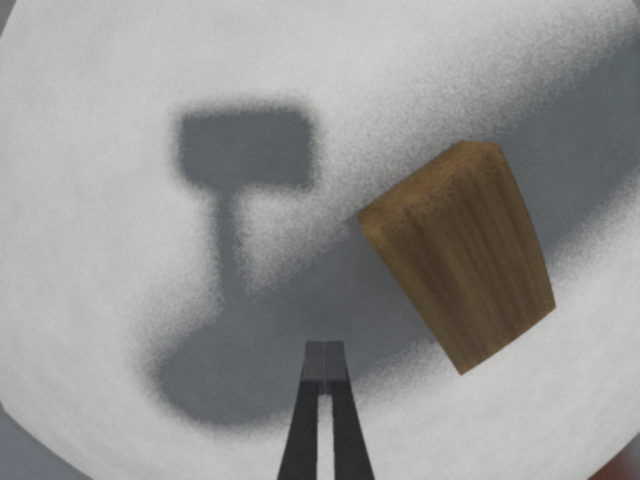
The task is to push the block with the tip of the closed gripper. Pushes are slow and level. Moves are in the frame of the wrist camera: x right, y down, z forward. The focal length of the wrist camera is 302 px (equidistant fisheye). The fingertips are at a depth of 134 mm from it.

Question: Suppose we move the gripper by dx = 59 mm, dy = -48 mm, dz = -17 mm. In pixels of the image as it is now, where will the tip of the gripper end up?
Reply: (466, 246)

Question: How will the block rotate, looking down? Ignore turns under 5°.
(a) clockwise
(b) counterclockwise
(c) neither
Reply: a

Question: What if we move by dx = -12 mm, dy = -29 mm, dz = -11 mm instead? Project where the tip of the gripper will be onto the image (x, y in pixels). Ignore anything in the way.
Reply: (294, 291)

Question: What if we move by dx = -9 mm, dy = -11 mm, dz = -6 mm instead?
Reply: (303, 329)

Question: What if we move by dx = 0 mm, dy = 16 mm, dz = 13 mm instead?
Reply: (324, 368)

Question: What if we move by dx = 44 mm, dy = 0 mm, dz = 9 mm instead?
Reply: (410, 339)

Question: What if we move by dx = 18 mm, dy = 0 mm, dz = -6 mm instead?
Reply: (365, 352)
